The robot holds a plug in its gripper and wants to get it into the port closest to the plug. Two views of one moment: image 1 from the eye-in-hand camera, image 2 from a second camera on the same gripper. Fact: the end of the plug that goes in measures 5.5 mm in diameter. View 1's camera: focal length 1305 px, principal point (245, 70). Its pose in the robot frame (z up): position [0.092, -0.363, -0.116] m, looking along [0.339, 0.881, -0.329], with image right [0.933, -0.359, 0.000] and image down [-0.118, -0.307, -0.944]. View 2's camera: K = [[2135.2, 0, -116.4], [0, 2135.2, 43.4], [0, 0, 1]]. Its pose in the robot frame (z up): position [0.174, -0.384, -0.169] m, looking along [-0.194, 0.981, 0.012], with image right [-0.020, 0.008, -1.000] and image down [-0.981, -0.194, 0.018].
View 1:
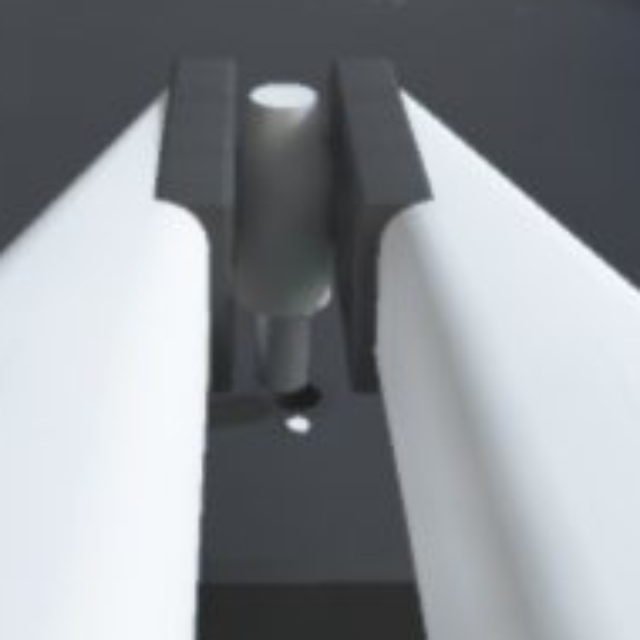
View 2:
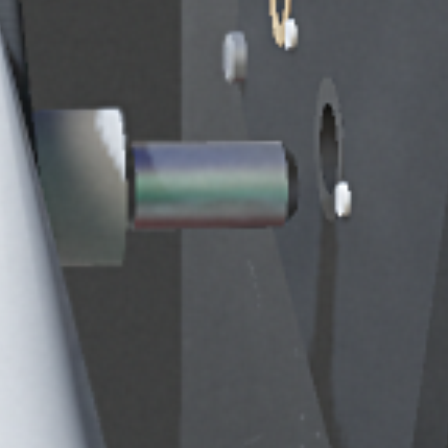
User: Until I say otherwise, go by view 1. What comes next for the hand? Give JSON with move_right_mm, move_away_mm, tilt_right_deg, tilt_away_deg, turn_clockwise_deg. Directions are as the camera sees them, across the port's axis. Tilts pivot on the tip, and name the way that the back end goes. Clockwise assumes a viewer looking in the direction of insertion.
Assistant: {"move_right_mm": 1.5, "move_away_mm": 1.7, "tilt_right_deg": 0, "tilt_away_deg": 0, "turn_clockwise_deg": 0}
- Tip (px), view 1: (280, 384)
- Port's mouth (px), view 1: (294, 395)
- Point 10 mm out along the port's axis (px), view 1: (295, 314)
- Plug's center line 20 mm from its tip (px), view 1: (282, 213)
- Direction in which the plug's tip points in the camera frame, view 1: [0.00, 0.94, 0.33]
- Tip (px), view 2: (293, 183)
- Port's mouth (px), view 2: (329, 148)
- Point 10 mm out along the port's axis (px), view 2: (171, 151)
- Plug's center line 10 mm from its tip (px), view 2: (134, 186)
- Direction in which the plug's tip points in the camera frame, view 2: [1.00, -0.02, -0.01]
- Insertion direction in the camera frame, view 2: [1.00, -0.02, -0.01]
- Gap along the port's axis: 0.0024 m
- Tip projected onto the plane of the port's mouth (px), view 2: (331, 183)
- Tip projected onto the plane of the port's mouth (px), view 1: (280, 404)
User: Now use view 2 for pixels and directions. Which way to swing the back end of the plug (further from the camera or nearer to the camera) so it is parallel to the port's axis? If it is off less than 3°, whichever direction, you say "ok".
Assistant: ok
